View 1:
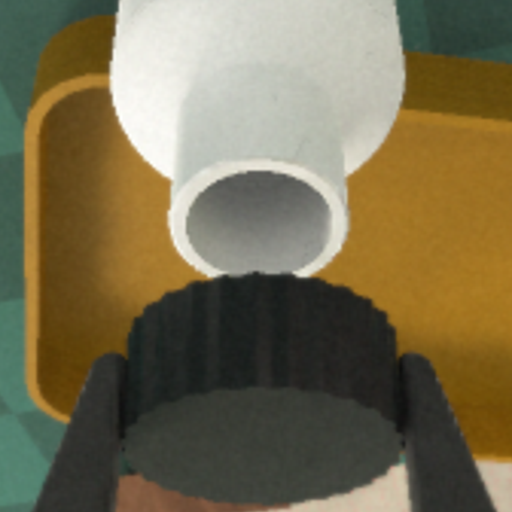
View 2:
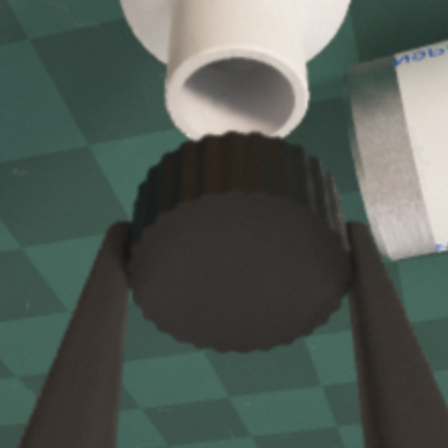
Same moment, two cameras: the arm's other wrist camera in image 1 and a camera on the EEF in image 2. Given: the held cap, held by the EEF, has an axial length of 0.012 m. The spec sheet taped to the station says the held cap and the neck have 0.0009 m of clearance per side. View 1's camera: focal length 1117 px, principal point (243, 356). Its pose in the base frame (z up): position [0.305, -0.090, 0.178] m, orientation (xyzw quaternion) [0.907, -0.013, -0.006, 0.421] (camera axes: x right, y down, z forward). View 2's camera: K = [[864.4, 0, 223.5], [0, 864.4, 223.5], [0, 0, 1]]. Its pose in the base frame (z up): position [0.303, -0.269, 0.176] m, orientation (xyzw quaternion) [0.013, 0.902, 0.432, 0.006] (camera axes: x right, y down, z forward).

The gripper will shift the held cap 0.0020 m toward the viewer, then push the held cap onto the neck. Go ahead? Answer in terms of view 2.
Not yet. Swing the held cap's back end 11° away from the viewer, pivoting on its leading end. Then make that move, and push it straight on.
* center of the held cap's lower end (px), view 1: (261, 346)
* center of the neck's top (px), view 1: (259, 227)
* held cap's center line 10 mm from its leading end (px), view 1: (262, 433)
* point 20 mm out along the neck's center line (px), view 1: (261, 357)
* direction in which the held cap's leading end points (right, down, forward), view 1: [0.01, -0.87, 0.49]
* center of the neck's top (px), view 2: (236, 102)
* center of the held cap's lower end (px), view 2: (237, 216)
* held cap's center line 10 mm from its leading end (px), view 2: (238, 267)
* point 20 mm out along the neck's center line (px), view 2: (238, 206)
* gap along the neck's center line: 0.0202 m
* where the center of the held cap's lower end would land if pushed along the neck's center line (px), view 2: (236, 112)
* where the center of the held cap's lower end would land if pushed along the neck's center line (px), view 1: (260, 215)
